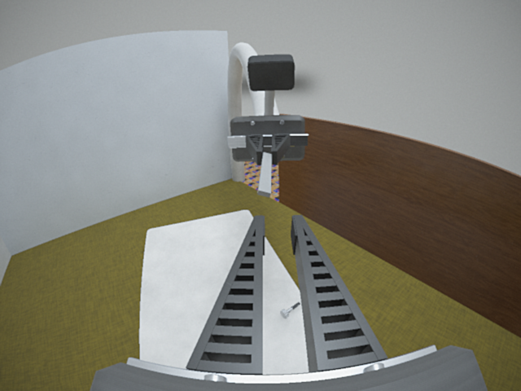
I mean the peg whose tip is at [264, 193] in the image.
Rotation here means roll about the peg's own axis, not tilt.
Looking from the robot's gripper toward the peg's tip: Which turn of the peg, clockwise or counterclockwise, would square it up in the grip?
clockwise
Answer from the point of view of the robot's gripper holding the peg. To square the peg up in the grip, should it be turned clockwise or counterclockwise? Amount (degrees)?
clockwise, 17 deg
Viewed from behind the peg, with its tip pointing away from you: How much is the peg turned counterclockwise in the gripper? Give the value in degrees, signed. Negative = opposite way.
+17
